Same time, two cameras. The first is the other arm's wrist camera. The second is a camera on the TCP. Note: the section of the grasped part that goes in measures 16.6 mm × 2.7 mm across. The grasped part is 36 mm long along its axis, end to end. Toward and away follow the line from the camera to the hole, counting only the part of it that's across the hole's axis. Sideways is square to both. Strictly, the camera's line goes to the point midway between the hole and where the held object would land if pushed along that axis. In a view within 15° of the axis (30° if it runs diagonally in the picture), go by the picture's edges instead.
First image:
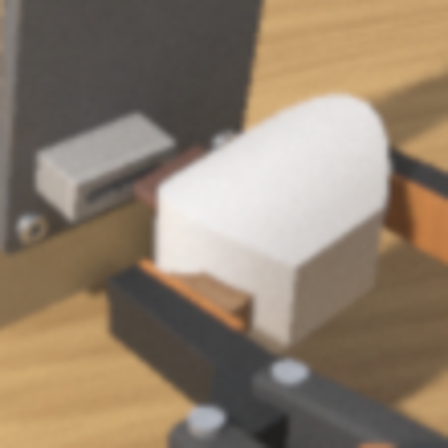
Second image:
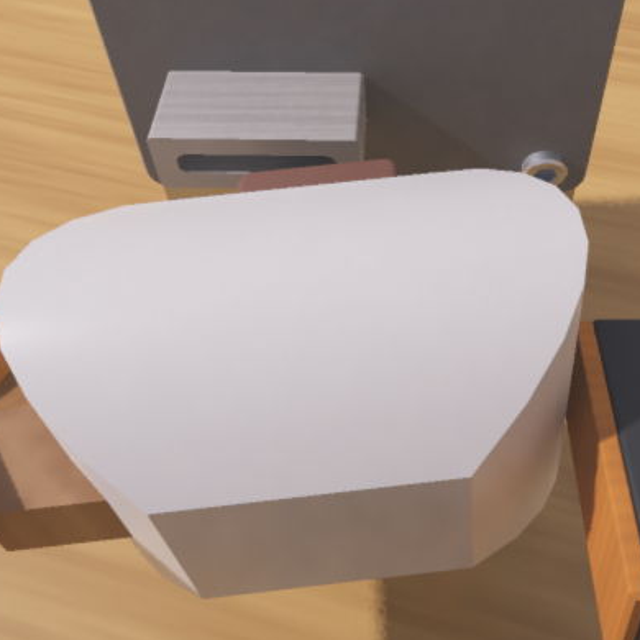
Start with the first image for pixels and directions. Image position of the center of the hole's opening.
[125, 182]
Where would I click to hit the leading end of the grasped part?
[166, 170]
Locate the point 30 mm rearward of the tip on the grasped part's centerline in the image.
[306, 257]
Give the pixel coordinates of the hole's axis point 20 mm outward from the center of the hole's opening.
[204, 249]
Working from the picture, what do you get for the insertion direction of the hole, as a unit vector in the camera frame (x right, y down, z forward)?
[-0.56, -0.46, 0.69]
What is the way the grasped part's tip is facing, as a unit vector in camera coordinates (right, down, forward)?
[-0.65, -0.39, 0.65]
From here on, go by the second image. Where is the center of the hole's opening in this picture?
[256, 164]
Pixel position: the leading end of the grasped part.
[319, 174]
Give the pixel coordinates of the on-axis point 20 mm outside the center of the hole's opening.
[224, 334]
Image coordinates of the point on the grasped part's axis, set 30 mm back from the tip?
[324, 461]
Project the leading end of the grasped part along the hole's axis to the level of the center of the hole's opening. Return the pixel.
[321, 158]
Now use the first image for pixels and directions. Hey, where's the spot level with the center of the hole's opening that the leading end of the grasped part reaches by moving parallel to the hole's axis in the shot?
[158, 163]
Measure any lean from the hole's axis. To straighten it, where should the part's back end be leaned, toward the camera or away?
It should be leaned toward the camera.
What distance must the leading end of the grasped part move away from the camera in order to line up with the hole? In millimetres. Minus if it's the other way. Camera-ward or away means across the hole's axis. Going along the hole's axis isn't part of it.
-4
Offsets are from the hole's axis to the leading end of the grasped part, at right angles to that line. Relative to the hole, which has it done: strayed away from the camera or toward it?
away
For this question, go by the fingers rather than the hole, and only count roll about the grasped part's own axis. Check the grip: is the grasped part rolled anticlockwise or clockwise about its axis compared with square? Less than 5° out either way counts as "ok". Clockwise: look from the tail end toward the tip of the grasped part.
ok
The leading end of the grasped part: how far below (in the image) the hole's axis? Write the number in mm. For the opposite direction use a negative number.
-6
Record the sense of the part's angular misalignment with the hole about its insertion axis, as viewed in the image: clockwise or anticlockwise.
anticlockwise
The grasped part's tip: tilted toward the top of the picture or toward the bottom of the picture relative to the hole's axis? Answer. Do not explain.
down
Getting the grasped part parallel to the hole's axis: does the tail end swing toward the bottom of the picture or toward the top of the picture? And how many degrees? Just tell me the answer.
down, 6°
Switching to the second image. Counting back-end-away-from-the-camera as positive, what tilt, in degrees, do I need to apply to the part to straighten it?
3 degrees
